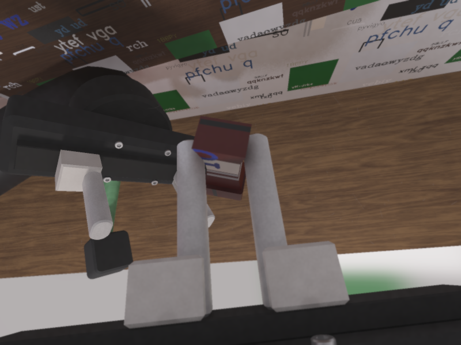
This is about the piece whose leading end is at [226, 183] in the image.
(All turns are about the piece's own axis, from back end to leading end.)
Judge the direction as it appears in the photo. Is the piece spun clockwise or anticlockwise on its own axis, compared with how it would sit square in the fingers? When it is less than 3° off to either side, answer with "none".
Clockwise
